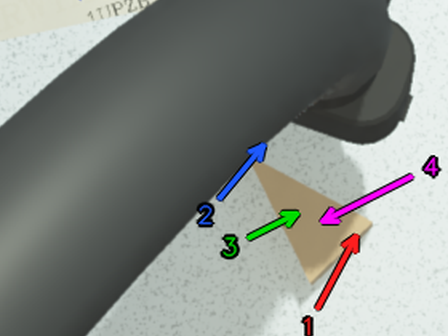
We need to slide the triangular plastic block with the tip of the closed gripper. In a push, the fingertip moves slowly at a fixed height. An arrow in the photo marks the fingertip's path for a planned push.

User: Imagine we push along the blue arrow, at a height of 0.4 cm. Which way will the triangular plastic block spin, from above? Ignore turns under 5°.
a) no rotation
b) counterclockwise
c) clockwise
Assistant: c
